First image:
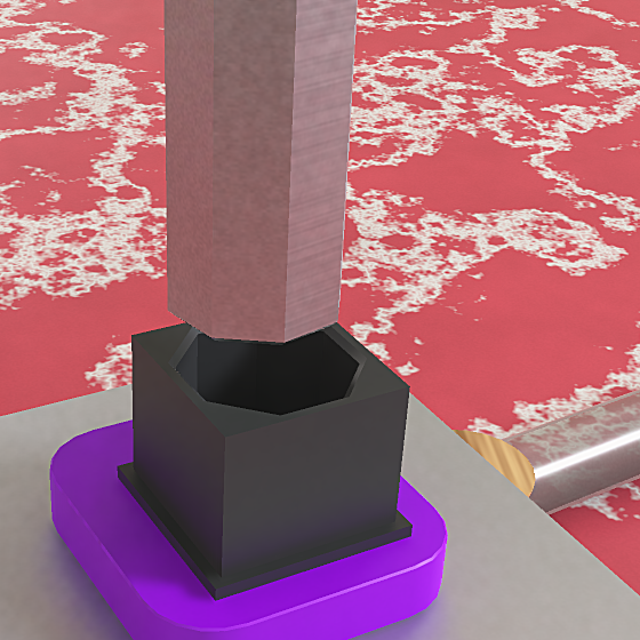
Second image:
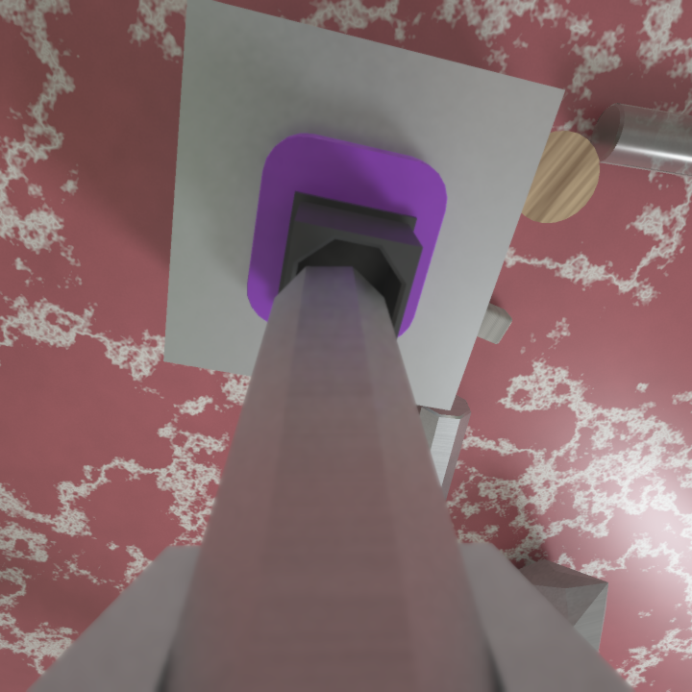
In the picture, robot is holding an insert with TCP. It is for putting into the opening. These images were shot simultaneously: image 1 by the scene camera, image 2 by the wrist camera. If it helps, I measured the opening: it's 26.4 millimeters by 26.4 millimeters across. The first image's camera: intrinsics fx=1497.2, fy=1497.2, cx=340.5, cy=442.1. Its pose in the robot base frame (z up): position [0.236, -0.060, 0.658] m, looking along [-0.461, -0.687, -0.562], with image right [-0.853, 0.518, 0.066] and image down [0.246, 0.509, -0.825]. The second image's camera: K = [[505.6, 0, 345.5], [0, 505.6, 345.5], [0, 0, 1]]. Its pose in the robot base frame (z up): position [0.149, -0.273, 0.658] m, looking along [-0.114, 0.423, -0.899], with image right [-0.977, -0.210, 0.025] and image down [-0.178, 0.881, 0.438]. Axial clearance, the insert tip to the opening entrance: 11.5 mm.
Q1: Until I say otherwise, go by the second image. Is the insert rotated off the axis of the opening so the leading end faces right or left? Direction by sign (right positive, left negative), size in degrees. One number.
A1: -0.4

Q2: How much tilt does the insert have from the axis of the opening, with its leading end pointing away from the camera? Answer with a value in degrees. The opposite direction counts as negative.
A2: 1.4

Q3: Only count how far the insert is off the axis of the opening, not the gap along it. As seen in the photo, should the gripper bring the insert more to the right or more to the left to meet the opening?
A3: It should bring it more to the right.

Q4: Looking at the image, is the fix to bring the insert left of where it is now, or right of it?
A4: The fix is to bring it right.

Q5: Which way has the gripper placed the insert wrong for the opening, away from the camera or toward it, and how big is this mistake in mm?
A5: Away from the camera, 1.0 mm.

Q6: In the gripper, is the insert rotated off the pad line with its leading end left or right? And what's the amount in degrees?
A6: Left, 0.3°
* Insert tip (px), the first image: (255, 305)
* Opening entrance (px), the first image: (268, 360)
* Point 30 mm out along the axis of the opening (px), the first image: (276, 180)
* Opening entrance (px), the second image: (345, 295)
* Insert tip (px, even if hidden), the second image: (329, 317)
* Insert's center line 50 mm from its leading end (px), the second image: (329, 445)
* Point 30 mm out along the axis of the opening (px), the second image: (349, 347)
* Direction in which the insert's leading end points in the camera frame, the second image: [-0.03, -0.41, 0.91]
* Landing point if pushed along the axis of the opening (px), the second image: (329, 299)
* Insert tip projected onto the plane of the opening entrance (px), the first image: (253, 371)
